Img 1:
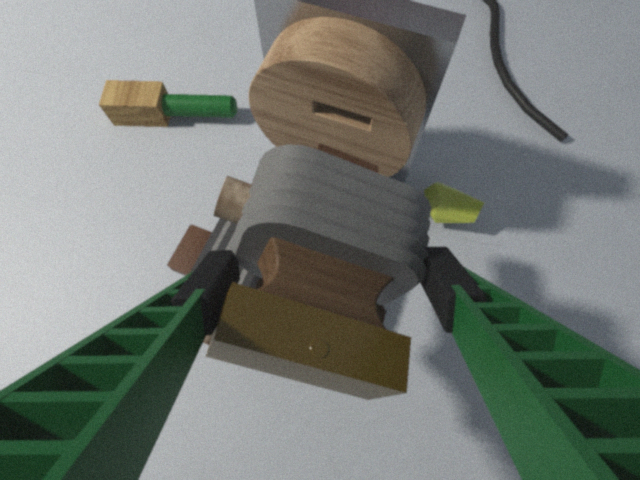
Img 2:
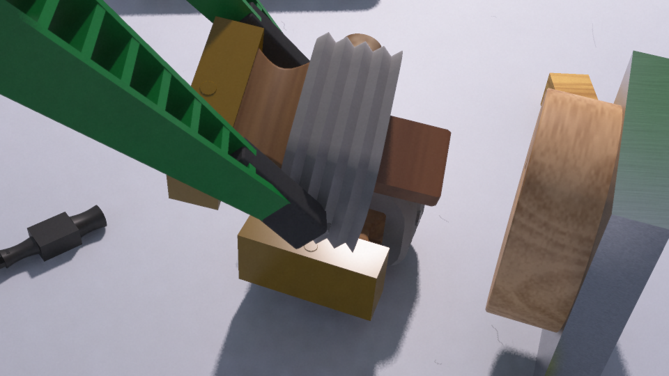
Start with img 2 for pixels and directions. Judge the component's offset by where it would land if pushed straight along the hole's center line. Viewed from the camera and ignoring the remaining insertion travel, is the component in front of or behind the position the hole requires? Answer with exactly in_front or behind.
in_front
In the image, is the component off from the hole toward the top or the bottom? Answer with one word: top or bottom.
bottom
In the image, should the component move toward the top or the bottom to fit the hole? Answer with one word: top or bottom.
top
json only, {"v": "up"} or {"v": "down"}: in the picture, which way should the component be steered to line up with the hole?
{"v": "up"}
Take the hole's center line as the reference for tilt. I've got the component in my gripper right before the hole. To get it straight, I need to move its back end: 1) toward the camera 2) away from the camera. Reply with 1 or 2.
2
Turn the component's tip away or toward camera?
toward
